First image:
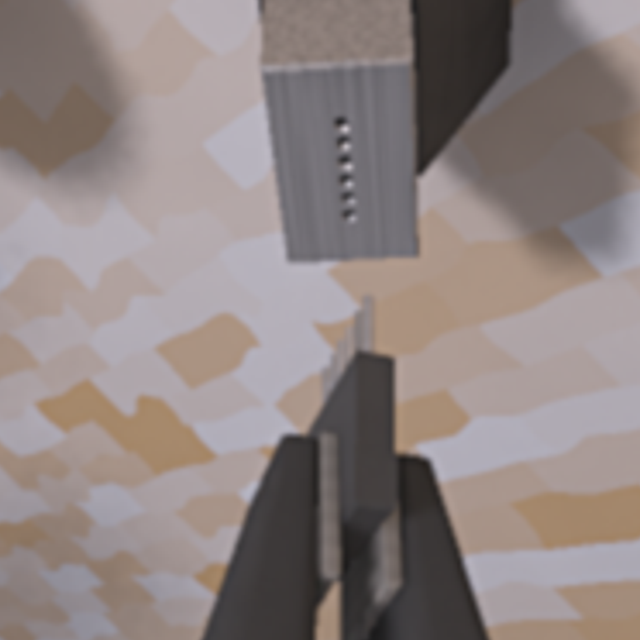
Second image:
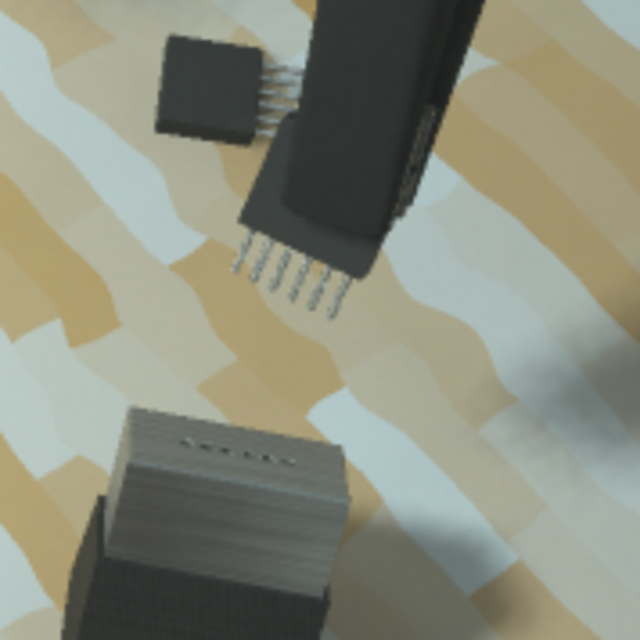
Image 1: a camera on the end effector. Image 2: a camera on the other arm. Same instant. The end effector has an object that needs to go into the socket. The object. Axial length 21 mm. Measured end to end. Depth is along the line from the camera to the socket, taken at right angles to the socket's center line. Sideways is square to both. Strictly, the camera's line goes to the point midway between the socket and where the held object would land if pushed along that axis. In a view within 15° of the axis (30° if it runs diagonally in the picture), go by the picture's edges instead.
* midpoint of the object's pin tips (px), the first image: (347, 334)
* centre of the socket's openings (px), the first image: (345, 170)
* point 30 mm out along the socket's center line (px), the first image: (349, 400)
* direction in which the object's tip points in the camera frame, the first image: [0.01, -0.84, 0.54]
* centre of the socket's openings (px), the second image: (237, 452)
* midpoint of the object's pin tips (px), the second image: (281, 294)
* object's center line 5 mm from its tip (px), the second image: (297, 259)
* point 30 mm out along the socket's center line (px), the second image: (296, 236)
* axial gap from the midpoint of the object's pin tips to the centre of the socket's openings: 22 mm
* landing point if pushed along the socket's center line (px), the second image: (238, 452)
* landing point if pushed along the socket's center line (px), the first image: (344, 171)
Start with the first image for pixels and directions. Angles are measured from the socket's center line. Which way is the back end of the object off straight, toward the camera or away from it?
Away from the camera, by 8.0°.
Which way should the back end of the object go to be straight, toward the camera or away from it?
Toward the camera, by 8.0°.
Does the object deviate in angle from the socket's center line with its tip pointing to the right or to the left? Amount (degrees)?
1.1° right
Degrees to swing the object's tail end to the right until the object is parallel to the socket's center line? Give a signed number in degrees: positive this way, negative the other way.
1.1
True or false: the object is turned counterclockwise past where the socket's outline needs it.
False
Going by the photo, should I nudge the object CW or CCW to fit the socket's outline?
Nudge it 21.0° CCW.
